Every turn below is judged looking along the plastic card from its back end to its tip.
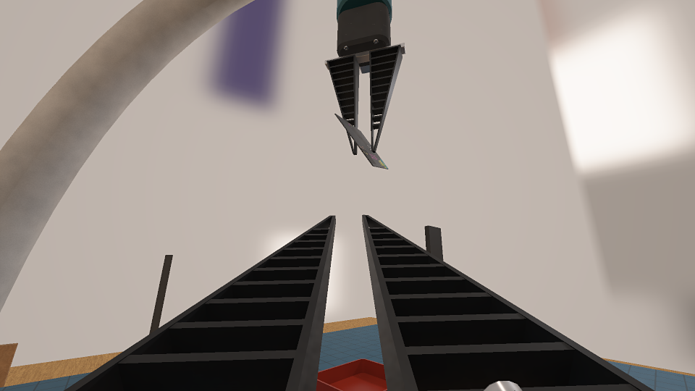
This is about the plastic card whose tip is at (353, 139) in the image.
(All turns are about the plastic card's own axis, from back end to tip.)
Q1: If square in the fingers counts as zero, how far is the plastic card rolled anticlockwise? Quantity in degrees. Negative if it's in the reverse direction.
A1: -32
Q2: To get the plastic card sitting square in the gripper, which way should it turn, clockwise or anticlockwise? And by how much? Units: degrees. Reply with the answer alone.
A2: 32° anticlockwise
